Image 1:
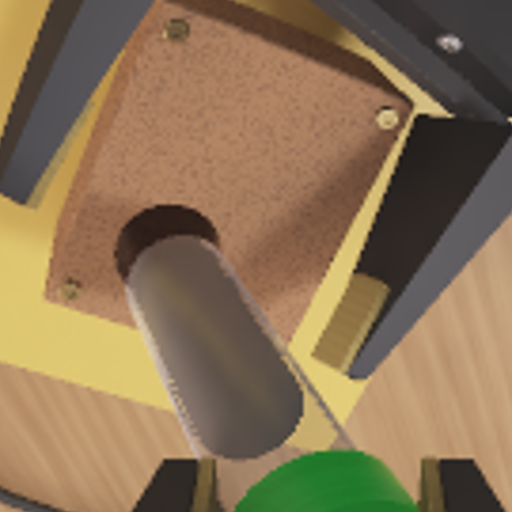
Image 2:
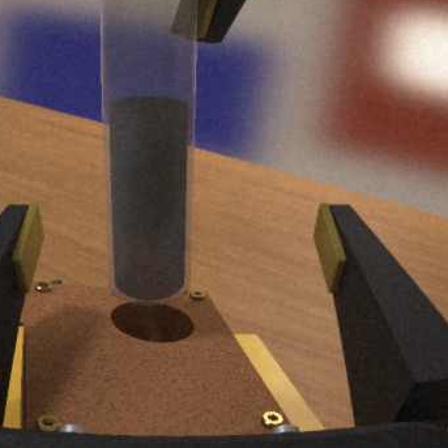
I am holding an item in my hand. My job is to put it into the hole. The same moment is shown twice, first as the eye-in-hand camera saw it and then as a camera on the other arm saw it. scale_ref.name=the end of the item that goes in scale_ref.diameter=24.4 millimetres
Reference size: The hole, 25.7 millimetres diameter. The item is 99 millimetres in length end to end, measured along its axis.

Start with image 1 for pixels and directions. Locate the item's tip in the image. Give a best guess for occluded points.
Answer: (177, 282)
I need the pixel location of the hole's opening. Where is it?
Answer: (168, 253)
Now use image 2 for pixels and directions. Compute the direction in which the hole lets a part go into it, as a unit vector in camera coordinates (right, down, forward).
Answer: [-0.16, 0.96, 0.21]
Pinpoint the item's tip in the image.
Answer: (149, 285)
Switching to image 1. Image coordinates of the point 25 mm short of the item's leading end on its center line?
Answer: (206, 334)
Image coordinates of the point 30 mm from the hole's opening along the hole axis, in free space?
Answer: (173, 314)
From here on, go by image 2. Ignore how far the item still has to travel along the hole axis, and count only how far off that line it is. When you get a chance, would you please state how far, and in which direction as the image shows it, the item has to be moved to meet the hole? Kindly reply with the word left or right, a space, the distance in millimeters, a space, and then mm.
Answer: right 2.6 mm
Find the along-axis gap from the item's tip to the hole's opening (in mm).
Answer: 11.2
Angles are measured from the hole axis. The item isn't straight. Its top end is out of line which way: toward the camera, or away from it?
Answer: toward
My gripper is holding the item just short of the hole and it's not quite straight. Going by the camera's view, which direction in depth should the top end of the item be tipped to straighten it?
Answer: Away from the camera
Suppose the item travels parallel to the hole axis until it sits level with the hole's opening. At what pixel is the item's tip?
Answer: (144, 318)
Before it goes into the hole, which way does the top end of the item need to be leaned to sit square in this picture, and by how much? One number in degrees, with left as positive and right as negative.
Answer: -8°
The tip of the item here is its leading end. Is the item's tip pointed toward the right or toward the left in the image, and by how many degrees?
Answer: Toward the right, 8°
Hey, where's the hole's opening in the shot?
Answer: (152, 320)
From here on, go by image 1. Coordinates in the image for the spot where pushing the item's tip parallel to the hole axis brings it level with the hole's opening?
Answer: (175, 261)
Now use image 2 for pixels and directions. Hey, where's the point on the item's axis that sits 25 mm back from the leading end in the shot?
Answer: (148, 209)
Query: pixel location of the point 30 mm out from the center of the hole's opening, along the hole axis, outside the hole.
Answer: (167, 229)
